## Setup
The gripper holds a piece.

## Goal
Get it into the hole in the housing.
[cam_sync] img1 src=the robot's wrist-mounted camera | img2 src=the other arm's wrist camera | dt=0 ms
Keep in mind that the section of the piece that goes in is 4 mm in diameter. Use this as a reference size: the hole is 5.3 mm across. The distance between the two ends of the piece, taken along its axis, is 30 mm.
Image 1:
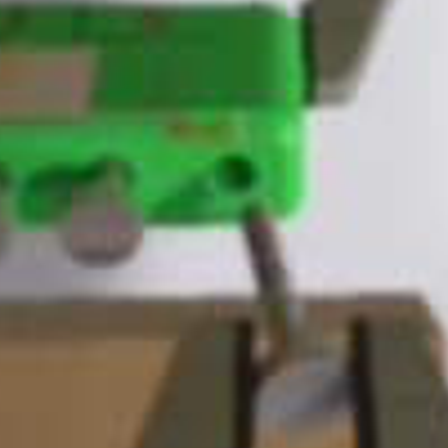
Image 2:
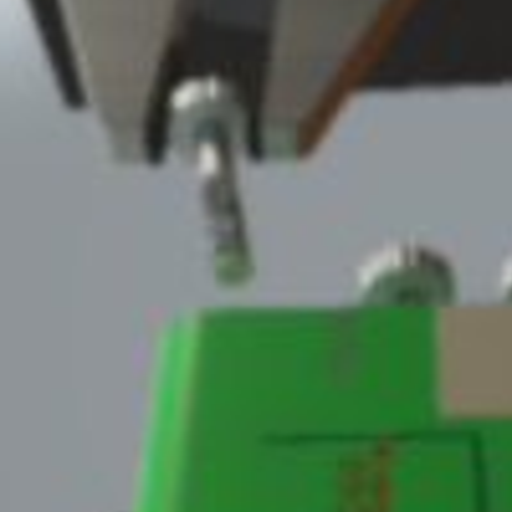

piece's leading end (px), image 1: (255, 214)
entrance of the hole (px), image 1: (232, 176)
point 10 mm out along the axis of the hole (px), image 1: (230, 226)
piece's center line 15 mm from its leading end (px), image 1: (278, 299)
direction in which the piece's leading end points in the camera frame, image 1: [-0.22, -0.51, 0.83]
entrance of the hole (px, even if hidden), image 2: (258, 358)
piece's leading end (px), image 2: (233, 272)
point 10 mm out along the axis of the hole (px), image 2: (263, 293)
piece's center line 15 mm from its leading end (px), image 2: (220, 188)
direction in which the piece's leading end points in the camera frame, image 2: [0.20, 0.62, -0.76]
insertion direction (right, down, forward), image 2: [0.04, 0.63, -0.77]
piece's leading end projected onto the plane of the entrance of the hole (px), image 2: (226, 341)
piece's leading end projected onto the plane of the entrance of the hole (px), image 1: (256, 160)
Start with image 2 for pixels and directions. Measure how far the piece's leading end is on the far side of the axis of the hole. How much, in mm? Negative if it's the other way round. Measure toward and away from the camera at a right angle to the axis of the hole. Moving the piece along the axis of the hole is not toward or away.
-1.6
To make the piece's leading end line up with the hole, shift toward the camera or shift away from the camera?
away
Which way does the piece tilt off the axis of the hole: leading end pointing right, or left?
right
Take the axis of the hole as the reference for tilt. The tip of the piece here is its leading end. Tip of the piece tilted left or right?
Right
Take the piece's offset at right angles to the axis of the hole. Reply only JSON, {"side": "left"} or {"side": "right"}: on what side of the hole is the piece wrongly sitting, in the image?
{"side": "left"}
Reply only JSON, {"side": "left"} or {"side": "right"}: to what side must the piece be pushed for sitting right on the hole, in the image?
{"side": "right"}
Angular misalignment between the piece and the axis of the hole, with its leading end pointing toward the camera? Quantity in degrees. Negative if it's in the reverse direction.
2
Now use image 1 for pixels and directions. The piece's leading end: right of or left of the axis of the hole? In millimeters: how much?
2.8 mm right
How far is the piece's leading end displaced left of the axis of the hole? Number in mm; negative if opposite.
-2.8
